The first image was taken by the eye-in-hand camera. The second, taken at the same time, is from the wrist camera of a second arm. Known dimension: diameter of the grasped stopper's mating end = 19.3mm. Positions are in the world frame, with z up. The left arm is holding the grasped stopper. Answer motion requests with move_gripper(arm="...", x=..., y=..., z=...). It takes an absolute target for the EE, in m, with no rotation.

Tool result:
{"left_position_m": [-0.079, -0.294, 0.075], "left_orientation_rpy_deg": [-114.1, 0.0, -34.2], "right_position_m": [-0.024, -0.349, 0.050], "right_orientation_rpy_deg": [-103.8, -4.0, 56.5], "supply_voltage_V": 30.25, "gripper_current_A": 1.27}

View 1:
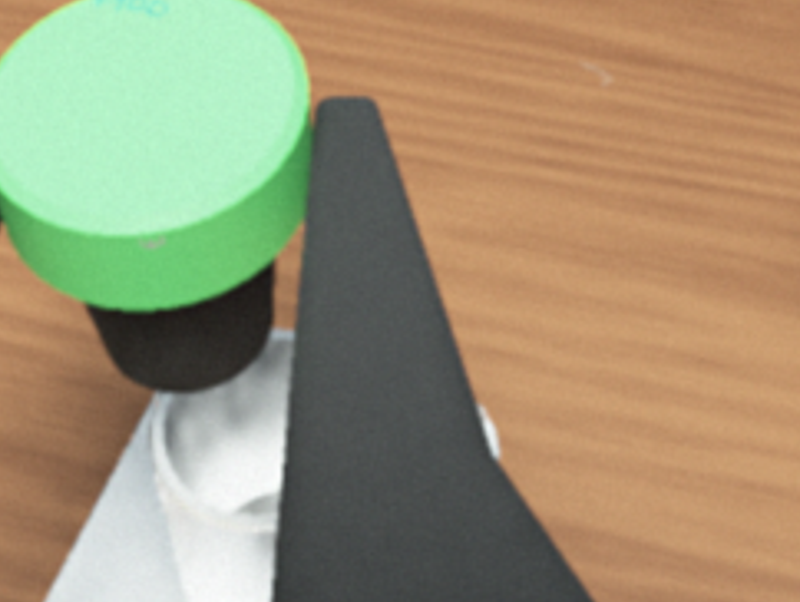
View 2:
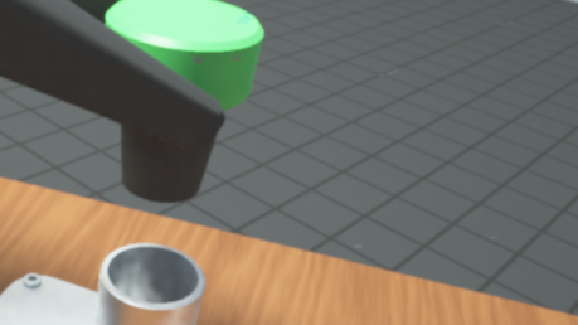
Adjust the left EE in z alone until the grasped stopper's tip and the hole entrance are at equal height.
move_gripper(arm="left", x=-0.079, y=-0.294, z=0.055)
